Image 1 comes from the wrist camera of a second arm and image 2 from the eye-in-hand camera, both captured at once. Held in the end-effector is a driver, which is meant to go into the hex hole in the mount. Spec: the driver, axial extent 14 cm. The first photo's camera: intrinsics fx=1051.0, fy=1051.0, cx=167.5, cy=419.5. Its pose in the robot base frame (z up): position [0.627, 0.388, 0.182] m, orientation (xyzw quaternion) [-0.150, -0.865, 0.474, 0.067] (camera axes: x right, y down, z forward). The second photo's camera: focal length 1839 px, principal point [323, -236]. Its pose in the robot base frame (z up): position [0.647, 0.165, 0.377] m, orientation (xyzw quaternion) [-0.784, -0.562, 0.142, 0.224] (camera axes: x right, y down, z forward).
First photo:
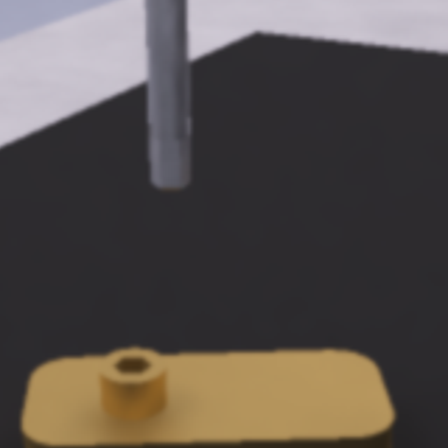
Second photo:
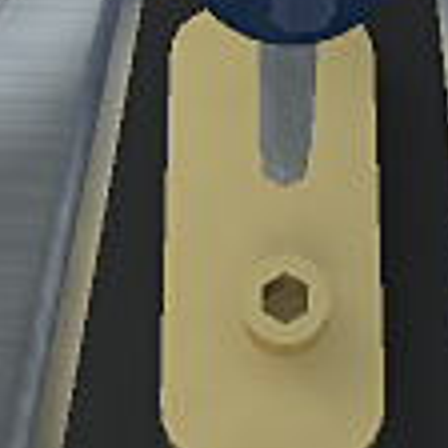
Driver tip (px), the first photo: [171, 184]
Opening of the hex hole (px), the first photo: [132, 365]
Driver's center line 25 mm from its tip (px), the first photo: [167, 55]
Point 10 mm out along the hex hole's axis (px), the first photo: [130, 325]
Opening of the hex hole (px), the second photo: [285, 298]
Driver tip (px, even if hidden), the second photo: [284, 163]
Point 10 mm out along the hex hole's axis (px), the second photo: [286, 282]
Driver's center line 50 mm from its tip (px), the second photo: [288, 36]
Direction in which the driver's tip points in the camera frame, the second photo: [-0.03, 0.51, 0.86]
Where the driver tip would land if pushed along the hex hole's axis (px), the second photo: [281, 241]
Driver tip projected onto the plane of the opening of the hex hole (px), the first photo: [175, 362]
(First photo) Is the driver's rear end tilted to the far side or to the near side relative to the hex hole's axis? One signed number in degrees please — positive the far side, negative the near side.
0.0
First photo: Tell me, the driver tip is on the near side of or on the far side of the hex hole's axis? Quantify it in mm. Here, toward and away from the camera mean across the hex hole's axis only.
Far side, 0.4 mm
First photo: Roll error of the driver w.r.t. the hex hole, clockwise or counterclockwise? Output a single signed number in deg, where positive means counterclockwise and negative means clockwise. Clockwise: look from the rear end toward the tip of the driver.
-2.2
